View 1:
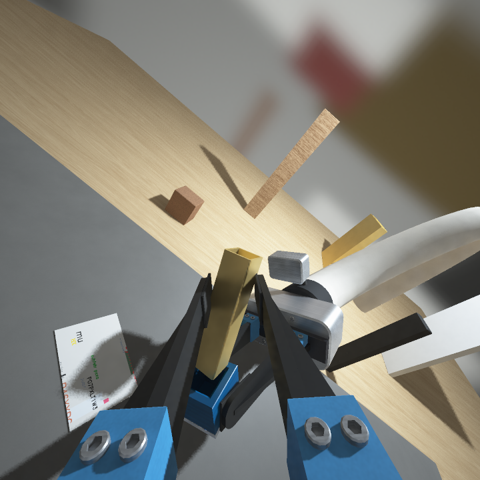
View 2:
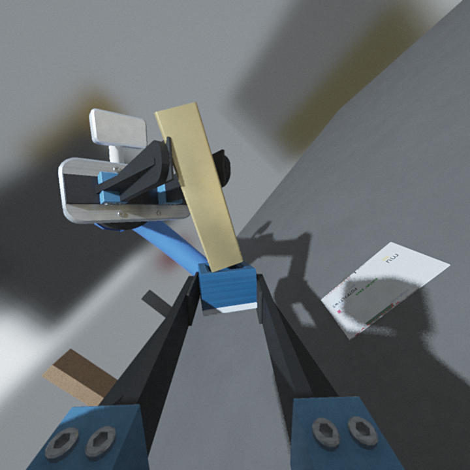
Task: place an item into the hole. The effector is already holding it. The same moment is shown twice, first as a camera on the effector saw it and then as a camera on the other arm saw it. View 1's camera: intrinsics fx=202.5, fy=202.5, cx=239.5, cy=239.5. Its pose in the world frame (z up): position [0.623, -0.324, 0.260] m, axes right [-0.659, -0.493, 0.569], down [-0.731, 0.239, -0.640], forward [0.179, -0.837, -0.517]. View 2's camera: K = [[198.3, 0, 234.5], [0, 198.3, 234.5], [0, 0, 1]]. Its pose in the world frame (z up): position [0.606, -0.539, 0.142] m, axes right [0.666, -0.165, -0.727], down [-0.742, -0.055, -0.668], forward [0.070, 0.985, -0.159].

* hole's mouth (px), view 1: [205, 375]
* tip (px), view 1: [209, 363]
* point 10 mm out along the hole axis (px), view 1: [204, 363]
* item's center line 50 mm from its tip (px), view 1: [229, 301]
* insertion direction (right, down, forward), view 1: [0.05, 0.97, 0.24]
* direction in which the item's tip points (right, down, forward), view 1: [-0.29, 0.94, 0.16]
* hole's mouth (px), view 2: [224, 265]
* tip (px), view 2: [225, 260]
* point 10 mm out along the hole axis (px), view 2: [223, 250]
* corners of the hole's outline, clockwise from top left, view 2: [207, 264], [235, 261], [242, 267], [210, 270]
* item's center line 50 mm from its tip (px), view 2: [199, 182]
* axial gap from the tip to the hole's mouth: 4.8 mm
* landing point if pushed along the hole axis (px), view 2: [225, 267]
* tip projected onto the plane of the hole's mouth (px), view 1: [210, 368]
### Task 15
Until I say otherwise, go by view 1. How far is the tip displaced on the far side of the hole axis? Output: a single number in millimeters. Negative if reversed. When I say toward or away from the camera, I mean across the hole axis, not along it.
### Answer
4.6
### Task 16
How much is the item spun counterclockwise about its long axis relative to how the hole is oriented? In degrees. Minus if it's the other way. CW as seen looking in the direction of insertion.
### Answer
-3.1
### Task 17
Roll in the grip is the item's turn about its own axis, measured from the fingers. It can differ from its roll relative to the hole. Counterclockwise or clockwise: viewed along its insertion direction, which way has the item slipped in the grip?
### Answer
It has slipped clockwise in the grip.
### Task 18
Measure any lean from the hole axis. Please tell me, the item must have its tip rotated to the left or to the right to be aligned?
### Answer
To the right.
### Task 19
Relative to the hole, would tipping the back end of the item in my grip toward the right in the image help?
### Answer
No
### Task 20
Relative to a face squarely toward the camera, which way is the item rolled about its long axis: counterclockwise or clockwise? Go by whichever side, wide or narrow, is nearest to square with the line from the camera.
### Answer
clockwise
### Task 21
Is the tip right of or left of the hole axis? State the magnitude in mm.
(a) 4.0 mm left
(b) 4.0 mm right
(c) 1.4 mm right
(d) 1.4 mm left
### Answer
b
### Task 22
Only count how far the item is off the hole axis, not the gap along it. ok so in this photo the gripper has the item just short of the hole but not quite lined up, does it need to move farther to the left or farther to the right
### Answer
farther to the left
